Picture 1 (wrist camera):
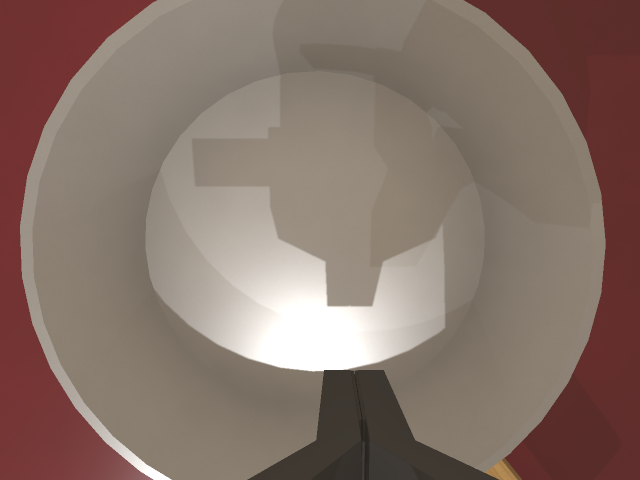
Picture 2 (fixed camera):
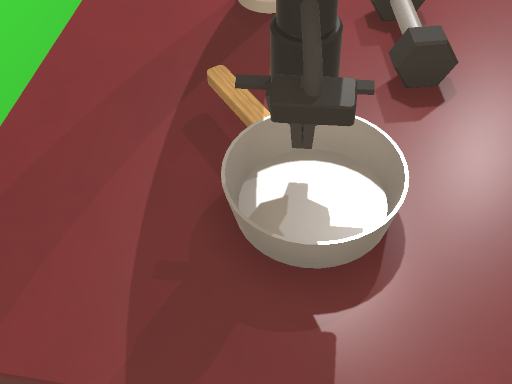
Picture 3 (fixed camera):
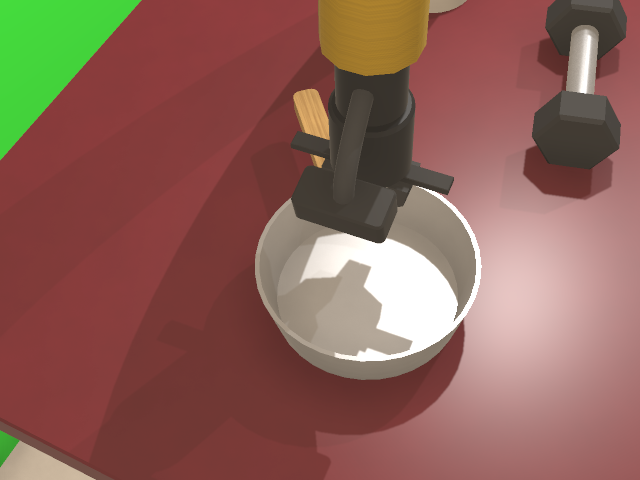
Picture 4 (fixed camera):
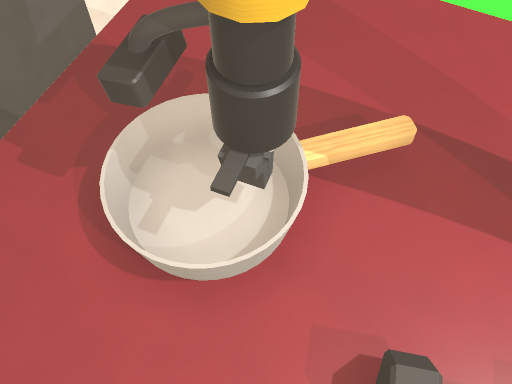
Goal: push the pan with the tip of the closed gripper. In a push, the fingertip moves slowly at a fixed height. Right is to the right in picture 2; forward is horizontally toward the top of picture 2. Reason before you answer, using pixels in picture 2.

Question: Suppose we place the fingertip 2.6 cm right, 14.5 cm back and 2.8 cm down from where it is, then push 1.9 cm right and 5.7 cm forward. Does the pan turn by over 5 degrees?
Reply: Center of mass: [309, 189]
Path: [341, 284] to [356, 230]
Looking along the push, its line passes 5.4 cm right of the center of mass.
Pushing on the right turns it counterclockwise.
Answer: Yes.
